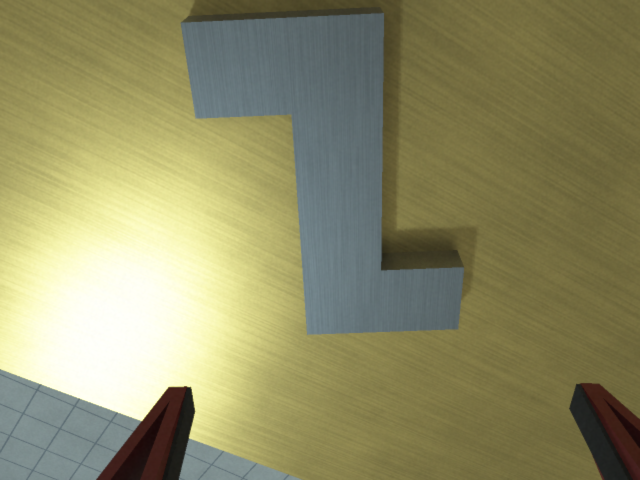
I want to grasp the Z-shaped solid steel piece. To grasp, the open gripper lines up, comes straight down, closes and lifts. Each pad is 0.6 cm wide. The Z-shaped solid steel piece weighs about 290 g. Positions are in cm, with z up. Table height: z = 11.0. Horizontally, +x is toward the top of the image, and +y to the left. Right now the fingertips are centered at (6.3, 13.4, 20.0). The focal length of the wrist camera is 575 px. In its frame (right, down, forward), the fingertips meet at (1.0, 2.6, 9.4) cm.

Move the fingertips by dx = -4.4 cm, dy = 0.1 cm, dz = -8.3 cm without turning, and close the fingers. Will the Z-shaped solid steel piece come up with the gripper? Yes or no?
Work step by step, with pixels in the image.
Open fingertips: (253, 307) and (442, 306)
Their height above the table: 0.6 cm
Way in: a finger hits the Z-shaped solid steel piece at (447, 305).
Answer: No

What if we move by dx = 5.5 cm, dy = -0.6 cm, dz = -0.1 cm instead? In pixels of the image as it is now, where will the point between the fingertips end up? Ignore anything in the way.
(461, 45)

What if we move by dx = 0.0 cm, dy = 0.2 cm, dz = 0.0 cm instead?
(373, 397)

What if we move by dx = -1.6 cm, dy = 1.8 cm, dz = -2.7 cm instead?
(282, 360)
